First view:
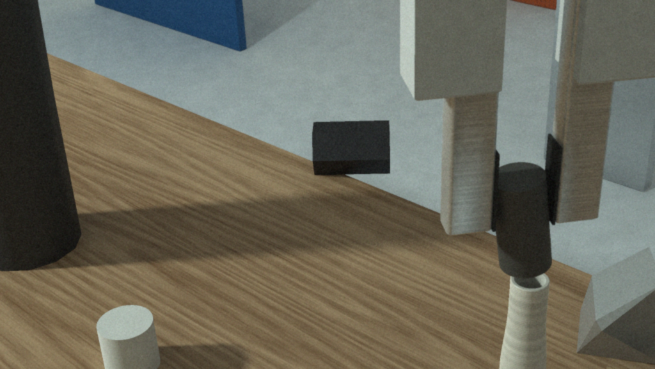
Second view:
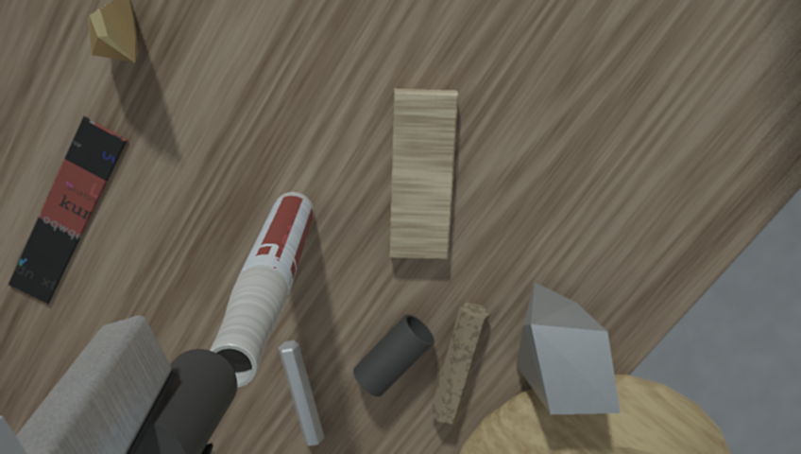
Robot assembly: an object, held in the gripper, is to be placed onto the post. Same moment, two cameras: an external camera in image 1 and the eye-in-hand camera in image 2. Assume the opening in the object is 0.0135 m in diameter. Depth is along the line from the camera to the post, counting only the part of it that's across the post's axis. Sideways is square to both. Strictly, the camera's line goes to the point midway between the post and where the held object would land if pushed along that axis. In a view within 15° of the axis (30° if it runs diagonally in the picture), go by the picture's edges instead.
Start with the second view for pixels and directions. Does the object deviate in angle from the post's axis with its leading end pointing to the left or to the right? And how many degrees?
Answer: right, 6.4°
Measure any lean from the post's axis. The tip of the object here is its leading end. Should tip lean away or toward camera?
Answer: toward
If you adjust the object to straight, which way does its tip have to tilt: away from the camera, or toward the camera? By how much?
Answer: Toward the camera, 5.4 degrees
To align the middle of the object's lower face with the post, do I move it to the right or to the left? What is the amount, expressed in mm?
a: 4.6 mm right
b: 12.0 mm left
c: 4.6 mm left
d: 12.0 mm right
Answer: a
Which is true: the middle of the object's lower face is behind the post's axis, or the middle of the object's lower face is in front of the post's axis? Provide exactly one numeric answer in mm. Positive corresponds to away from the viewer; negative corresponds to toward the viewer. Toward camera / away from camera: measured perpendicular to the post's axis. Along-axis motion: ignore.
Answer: -0.2
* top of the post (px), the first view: (530, 279)
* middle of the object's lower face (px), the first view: (525, 262)
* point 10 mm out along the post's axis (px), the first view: (532, 253)
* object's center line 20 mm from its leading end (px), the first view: (520, 209)
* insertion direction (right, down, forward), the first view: [0.04, 0.87, 0.49]
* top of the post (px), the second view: (231, 366)
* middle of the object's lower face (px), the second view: (202, 381)
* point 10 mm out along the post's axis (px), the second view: (221, 391)
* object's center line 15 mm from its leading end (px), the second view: (178, 415)
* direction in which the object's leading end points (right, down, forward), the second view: [0.06, -0.25, 0.97]
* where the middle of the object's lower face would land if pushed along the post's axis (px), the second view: (212, 359)
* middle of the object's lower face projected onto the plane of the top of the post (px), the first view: (523, 286)
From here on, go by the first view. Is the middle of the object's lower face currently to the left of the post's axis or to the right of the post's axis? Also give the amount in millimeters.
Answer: left, 1.8 mm
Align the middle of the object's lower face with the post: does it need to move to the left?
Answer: no
